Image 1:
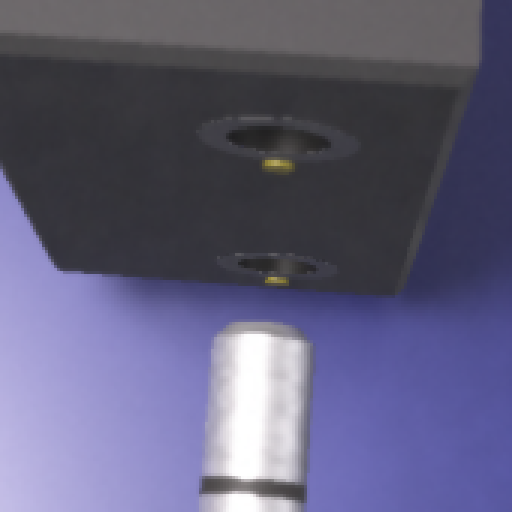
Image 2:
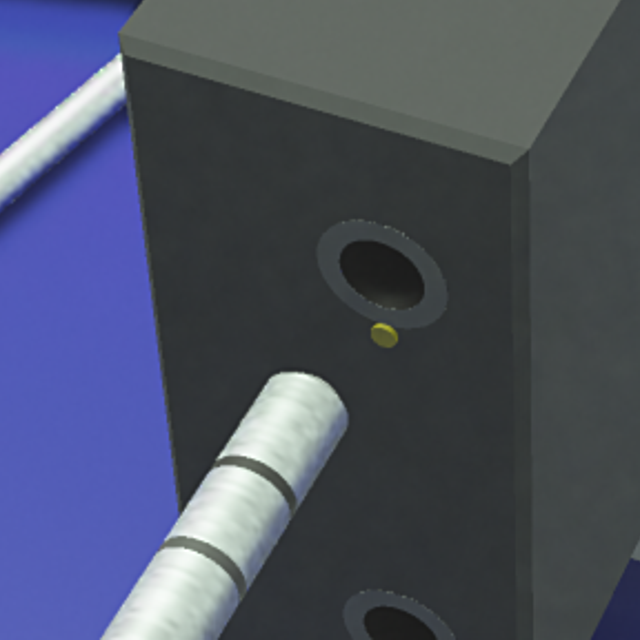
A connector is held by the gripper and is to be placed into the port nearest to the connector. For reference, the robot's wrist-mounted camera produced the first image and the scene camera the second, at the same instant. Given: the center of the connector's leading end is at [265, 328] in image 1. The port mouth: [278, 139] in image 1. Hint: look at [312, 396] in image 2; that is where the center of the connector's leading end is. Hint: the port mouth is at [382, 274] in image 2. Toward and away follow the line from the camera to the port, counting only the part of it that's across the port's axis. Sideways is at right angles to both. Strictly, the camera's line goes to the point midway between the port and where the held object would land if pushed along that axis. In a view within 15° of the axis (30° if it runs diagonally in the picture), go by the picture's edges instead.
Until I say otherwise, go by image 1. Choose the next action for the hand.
Move the connector 1.2 mm closer to the camera. Then push it straight in.
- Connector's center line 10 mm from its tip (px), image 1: [252, 500]
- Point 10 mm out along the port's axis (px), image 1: [267, 299]
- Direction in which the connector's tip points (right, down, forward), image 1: [0.08, -0.91, 0.41]
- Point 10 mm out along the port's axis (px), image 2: [321, 370]
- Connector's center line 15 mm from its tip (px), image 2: [213, 553]
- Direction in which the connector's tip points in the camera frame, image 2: [0.37, -0.61, 0.70]
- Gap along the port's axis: 11.5 mm
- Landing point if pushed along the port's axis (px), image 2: [382, 286]
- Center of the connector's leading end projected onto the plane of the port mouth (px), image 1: [278, 144]
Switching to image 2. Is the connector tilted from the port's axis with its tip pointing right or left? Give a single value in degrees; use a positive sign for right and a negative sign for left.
0
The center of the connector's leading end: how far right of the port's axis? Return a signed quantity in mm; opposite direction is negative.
0.5
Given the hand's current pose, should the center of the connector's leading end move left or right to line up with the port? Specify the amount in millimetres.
0.5 mm left
